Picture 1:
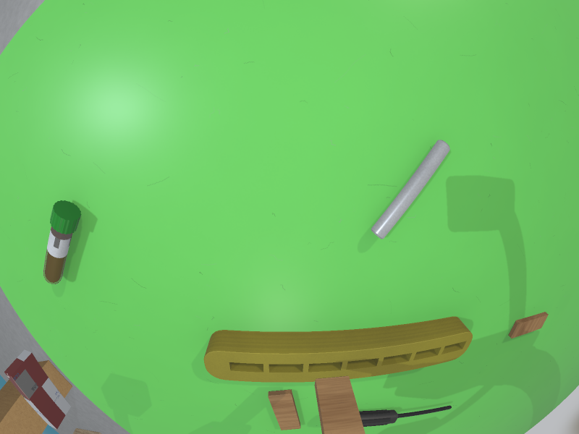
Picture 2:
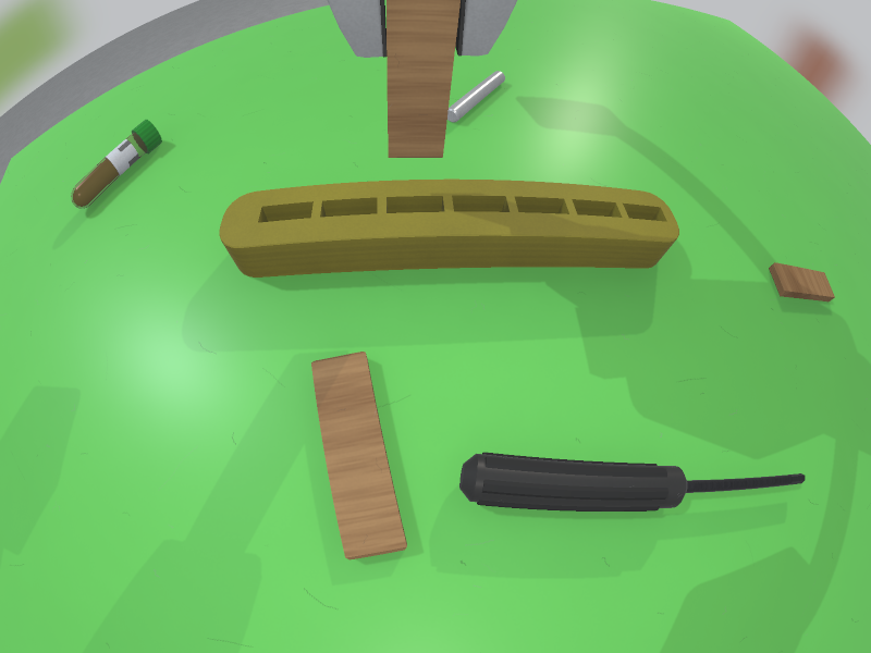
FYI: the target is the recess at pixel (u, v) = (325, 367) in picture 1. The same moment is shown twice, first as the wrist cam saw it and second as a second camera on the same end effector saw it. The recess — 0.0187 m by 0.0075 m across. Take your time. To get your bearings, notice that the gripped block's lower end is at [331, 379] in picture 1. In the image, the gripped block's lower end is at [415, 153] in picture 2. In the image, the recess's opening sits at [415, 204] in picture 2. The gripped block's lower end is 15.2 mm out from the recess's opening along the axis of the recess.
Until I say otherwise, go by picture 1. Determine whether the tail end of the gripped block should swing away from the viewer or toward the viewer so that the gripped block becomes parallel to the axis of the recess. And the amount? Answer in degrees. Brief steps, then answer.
If it were straight, the gripped block would be seen about 53° from end-on
It's seen about 54° from end-on
Its tail end leans 54 - 53 = 1° away from the viewer, so its tip points toward the viewer
=> Toward, 1 deg
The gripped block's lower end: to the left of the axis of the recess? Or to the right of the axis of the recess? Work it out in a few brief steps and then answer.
Tip at [331, 379], recess at [325, 367]
Gap along the axis ≈ 15.2 mm
Pushed straight in, it lands at [327, 358]
Its miss has a component of 3.5 px to the right
Scale that way ≈ 1.83 px/mm
Offset = 3.5 / 1.83 = 1.9 mm
=> Right
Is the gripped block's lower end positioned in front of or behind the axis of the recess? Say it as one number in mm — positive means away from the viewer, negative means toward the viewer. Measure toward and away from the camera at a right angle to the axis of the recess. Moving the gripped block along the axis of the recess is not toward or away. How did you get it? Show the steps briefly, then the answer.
Picture 1: tip at [331, 379], recess at [325, 367]
Picture 2: tip at [415, 153], recess at [415, 204]
Let g be the gap along the axis, d the offset away from picture 1's camera, and s the offset to the right in picture 1
s ≈ 1.9 mm
In picture 1 it looks 7.0 mm out along the axis: 0.77 g + 0.64 d - 0.01 s = 7.0
In picture 2 it looks 16.0 mm out along the axis: 0.69 g - 0.69 d + 0.2 s = 16.0
Solving: g = 15.3 mm, d = -7.4 mm
=> -7.4
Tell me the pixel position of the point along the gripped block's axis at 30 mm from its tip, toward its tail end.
[342, 430]
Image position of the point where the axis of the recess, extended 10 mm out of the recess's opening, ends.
[327, 380]
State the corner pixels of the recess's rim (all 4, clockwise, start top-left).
[309, 363], [342, 361], [340, 370], [308, 372]
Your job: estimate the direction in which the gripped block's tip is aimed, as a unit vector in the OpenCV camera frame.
[-0.03, -0.29, 0.96]
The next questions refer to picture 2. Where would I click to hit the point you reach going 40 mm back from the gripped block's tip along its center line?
[420, 36]
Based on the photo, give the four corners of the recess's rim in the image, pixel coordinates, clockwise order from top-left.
[386, 197], [442, 195], [444, 211], [386, 213]
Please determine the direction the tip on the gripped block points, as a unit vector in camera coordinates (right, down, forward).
[-0.05, 0.43, 0.90]
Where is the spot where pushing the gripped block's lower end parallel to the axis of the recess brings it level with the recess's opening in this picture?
[414, 188]
